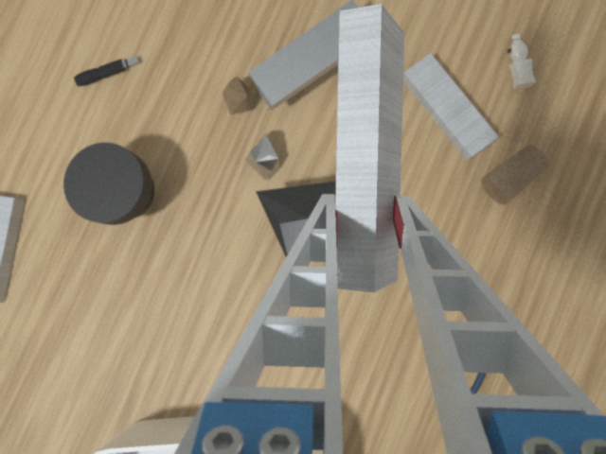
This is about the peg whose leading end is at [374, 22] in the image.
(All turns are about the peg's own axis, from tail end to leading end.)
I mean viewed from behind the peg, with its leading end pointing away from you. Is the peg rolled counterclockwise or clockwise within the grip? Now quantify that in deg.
Counterclockwise, 24°
